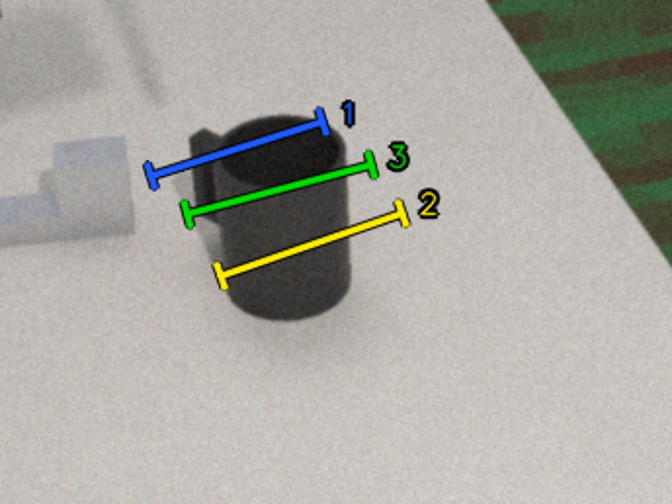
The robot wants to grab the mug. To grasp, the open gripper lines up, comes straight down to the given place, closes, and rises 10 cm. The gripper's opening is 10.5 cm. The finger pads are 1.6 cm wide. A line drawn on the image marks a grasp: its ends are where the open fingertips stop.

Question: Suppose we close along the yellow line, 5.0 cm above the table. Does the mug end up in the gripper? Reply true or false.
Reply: false
